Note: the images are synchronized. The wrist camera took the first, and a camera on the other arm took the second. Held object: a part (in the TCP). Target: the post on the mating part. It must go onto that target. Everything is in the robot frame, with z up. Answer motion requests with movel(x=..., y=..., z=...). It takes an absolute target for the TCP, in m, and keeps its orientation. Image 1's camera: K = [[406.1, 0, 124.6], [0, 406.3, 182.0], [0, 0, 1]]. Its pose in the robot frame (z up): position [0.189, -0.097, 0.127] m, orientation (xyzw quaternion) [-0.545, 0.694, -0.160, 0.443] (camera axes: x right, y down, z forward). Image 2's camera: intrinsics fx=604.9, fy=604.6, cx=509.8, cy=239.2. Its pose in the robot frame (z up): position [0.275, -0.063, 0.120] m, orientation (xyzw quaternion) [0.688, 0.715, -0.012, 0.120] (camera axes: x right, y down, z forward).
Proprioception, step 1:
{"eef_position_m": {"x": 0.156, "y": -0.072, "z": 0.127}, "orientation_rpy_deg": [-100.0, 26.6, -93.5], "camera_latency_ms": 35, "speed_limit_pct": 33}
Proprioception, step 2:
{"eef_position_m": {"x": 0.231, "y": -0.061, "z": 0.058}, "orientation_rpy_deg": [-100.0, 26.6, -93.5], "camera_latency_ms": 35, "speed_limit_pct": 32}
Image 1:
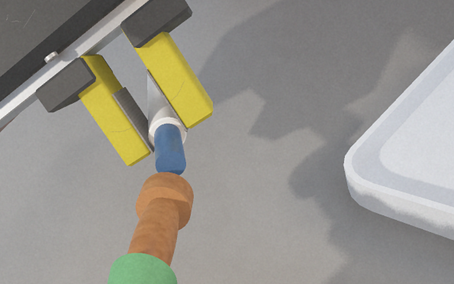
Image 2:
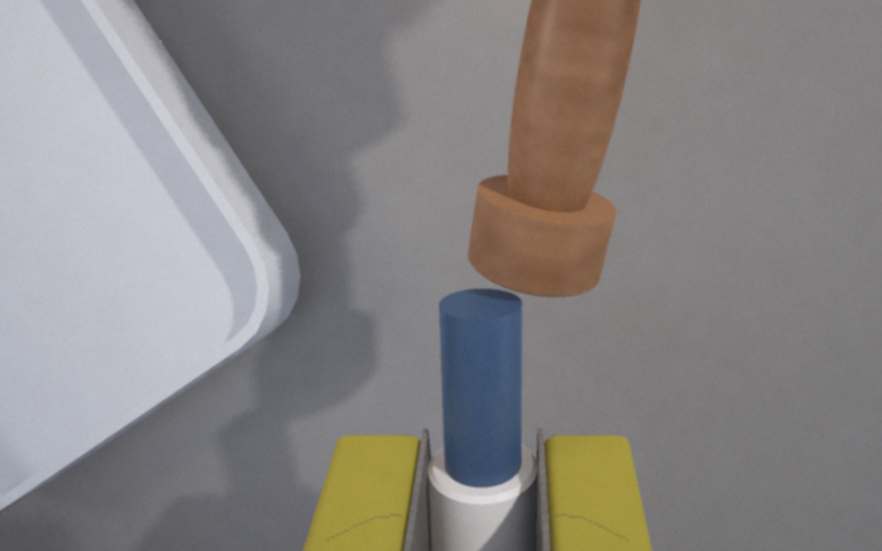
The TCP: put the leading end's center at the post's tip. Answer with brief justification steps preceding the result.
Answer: Now at {"x": 0.231, "y": -0.061, "z": 0.058}
Move by {"x": 0.003, "y": -0.005, "z": 0.008}
x: 0.231 + 0.003 = 0.234
y: -0.061 - 0.005 = -0.066
z: 0.058 + 0.008 = 0.066
Answer: movel(x=0.234, y=-0.066, z=0.066)
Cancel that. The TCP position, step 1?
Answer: {"x": 0.156, "y": -0.072, "z": 0.127}
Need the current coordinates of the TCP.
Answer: {"x": 0.231, "y": -0.061, "z": 0.058}
